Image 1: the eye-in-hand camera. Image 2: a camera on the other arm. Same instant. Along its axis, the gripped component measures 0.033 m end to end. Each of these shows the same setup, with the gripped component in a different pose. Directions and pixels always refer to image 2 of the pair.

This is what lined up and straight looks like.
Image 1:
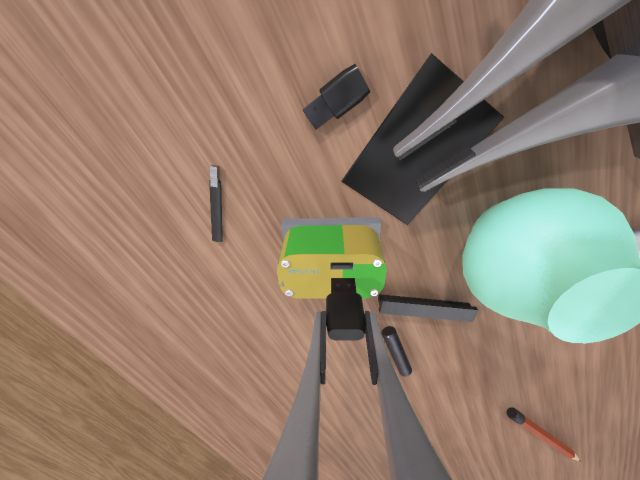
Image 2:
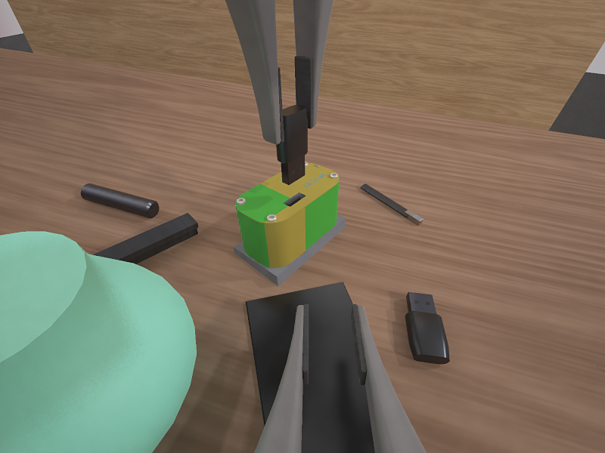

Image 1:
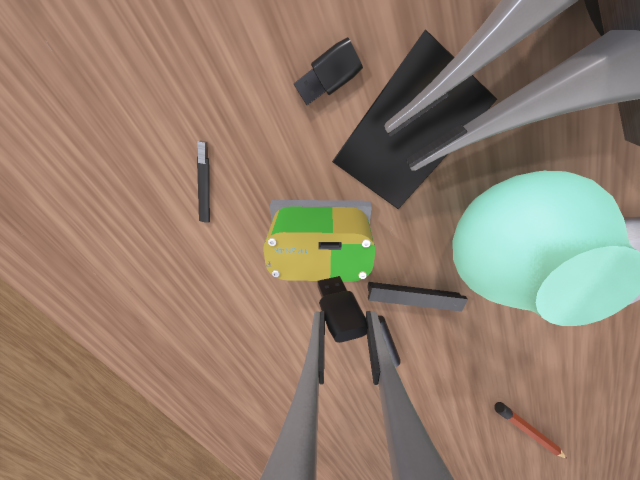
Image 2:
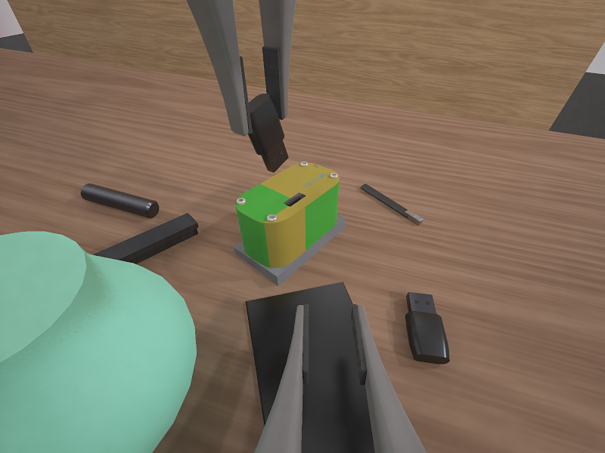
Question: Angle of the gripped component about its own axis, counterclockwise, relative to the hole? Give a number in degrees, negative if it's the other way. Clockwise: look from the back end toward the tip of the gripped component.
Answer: 2
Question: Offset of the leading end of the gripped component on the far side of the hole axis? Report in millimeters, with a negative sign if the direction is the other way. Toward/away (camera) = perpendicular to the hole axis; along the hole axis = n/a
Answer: 7.7
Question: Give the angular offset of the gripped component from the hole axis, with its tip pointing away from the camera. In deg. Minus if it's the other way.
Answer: 11
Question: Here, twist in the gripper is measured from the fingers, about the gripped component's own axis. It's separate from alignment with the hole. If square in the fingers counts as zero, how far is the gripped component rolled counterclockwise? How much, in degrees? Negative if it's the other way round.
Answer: 0
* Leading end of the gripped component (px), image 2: (278, 164)
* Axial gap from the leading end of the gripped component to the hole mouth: 16.2 mm

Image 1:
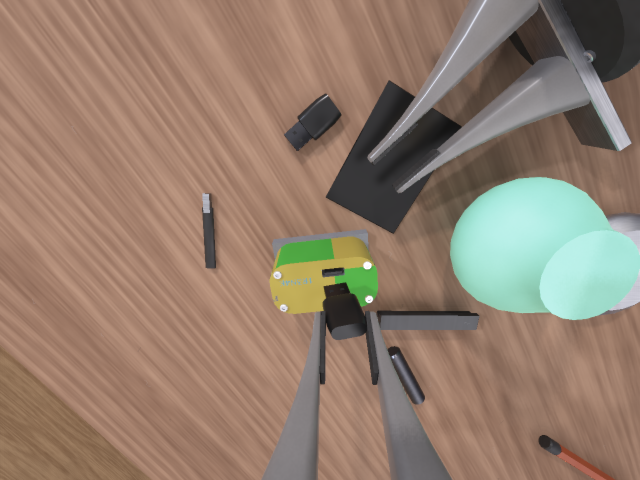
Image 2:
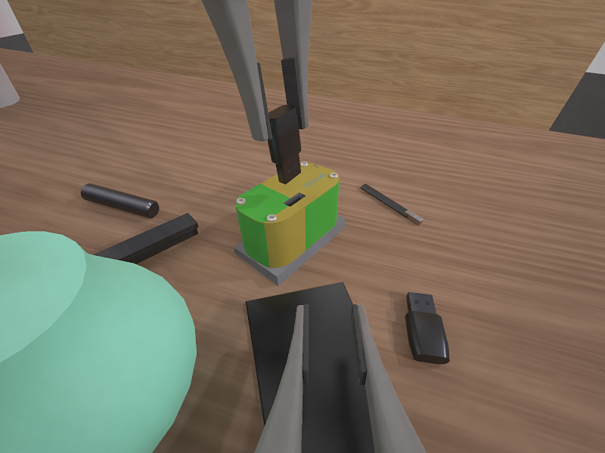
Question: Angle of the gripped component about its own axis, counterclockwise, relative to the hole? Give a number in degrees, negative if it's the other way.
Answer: 1
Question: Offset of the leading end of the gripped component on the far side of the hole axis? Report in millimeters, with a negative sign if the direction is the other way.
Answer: 1.6
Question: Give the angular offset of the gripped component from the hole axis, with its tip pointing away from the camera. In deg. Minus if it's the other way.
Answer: 3
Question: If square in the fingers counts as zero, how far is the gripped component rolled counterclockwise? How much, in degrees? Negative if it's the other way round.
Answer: 6
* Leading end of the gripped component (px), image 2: (290, 177)
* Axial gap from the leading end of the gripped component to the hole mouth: 12.0 mm

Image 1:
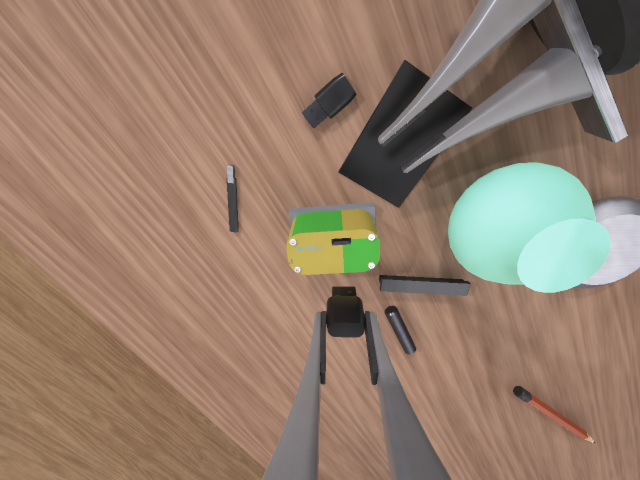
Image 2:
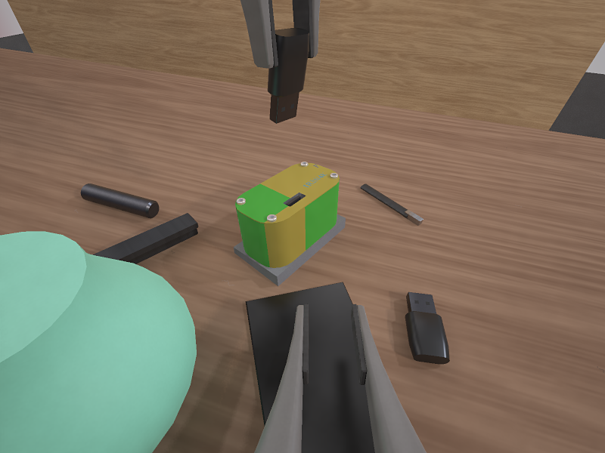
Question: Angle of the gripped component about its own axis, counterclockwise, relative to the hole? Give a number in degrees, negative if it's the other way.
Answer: -4
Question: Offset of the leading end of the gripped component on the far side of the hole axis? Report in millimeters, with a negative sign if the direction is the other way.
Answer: 4.0
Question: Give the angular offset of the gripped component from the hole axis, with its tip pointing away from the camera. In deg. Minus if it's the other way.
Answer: 8
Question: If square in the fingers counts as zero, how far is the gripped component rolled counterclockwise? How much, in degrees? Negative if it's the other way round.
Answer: 0
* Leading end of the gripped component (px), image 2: (282, 118)
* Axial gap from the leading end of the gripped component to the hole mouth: 40.1 mm
